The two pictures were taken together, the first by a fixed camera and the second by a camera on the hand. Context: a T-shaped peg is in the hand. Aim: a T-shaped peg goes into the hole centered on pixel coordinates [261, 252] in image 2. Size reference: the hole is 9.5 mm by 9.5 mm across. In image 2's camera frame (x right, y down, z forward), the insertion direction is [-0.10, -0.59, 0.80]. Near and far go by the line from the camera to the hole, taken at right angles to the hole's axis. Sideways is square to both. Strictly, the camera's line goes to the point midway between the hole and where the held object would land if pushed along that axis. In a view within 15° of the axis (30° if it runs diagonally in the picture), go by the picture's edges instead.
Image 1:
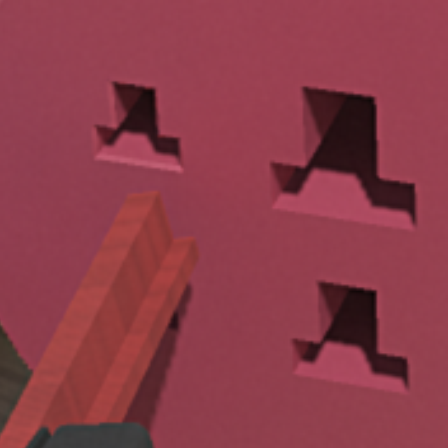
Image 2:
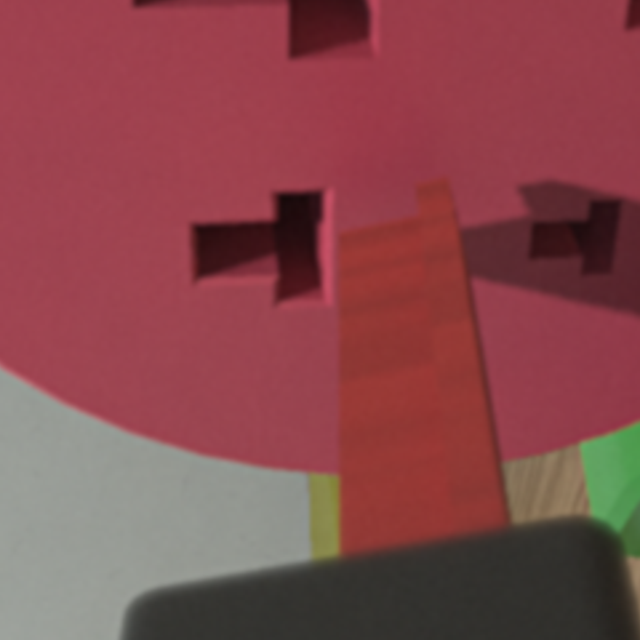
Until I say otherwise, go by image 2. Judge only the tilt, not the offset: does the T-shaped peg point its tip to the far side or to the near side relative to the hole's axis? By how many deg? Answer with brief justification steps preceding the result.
Tip at x=402, y=242
30 mm back along its center line: x=423, y=489
If it were straight, that would be at x=475, y=540
The difference has a component of 54.9 px to the near side
At about 13.66 px/mm, that's 54.9 / 13.66 = 4.0 mm
Its rear end leans asin(4.0 / 30) = 8° that way, so its tip points to the far side
Answer: Far side, 8°
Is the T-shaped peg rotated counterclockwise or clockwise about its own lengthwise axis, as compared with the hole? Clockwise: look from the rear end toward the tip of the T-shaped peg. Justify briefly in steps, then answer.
Across its tip, its midline runs from x=344, y=254 to x=460, y=229
Matched to the hole, that would run from x=342, y=241 to x=461, y=242
So it's rolled about 14° counterclockwise
Answer: Counterclockwise
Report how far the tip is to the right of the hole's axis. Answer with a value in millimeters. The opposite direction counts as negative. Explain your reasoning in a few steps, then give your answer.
Tip at x=402, y=242, hole at x=261, y=252
Gap along the axis ≈ 4.4 mm
Pushed straight in, it lands at x=393, y=209
Its miss has a component of 137.7 px right
Scale that way ≈ 13.77 px/mm
Offset = 137.7 / 13.77 = 10.0 mm
Answer: 10.0
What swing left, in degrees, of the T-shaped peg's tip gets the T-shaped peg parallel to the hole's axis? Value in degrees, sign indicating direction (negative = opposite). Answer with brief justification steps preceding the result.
Tip at x=402, y=242
30 mm back along its center line: x=423, y=489
If it were straight, that would be at x=475, y=540
The difference has a component of 44.3 px left
At about 18.79 px/mm, that's 44.3 / 18.79 = 2.4 mm
Its rear end leans asin(2.4 / 30) = 5° that way, so its tip points right
Answer: 5
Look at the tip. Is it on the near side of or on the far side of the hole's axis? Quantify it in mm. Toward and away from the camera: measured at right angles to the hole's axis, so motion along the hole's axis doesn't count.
Near side, 1.7 mm
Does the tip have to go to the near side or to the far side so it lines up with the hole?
Far side
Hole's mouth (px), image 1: x=135, y=124
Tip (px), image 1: x=154, y=226
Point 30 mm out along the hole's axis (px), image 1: x=27, y=282
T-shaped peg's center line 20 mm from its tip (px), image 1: x=106, y=320
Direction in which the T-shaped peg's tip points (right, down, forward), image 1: [0.23, -0.41, 0.88]
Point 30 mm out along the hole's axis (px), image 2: x=291, y=537
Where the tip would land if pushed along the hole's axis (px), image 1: x=168, y=203
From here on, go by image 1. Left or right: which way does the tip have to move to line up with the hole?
Left
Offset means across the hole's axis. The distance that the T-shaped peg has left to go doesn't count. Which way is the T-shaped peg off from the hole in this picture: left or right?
right
